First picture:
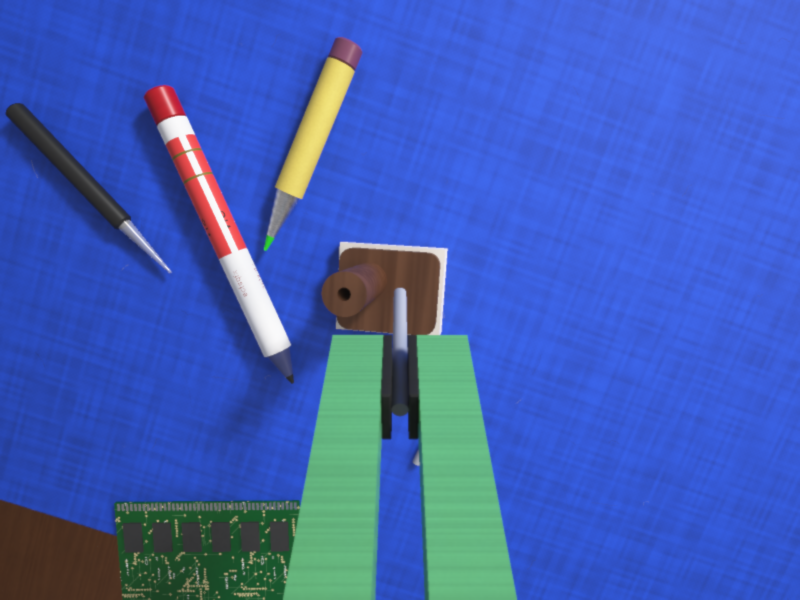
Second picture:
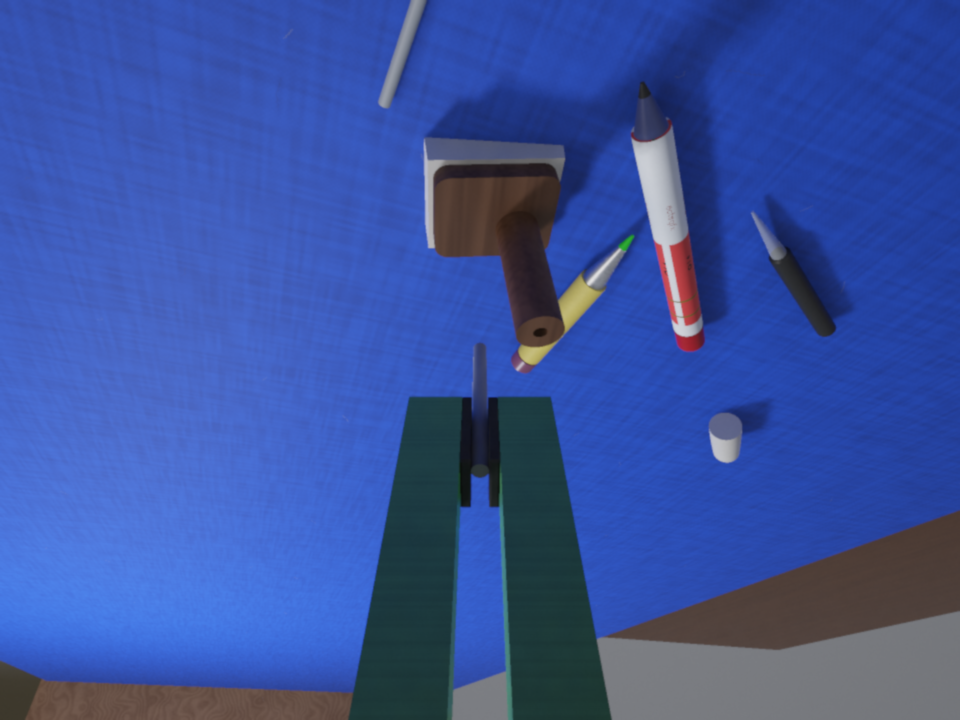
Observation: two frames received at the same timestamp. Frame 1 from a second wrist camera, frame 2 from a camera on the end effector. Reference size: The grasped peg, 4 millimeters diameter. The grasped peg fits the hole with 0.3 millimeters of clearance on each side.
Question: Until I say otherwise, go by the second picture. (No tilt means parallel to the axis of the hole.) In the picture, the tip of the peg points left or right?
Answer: right
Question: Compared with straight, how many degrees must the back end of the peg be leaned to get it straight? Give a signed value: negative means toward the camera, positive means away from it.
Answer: +24°
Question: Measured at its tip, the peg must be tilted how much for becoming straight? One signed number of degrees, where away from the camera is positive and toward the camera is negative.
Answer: -24°
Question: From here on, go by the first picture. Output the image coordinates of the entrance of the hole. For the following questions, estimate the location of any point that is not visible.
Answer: (344, 294)
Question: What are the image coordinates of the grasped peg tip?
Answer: (400, 293)
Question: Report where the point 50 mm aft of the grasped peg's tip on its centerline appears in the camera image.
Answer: (400, 396)
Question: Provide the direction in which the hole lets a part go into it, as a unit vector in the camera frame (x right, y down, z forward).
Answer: [0.12, -0.13, 0.98]
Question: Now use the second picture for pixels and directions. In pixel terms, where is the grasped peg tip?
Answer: (479, 348)
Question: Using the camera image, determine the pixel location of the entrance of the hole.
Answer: (540, 332)
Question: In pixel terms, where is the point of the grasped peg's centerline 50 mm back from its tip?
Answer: (479, 457)
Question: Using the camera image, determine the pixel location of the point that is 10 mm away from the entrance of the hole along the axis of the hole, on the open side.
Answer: (546, 358)
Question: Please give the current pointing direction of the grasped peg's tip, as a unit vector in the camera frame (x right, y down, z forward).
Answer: [0.00, -0.52, 0.86]
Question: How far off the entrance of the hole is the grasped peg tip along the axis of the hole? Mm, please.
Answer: 3.1 mm
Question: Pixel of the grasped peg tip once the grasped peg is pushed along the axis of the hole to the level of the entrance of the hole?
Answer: (478, 340)
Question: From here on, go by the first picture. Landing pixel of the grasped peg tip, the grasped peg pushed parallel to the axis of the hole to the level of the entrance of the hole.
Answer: (401, 292)
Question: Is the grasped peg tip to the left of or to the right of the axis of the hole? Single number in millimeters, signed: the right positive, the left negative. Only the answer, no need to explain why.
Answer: 19.2
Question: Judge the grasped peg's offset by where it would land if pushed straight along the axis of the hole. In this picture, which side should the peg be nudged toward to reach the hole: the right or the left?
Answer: It should be nudged toward the left.
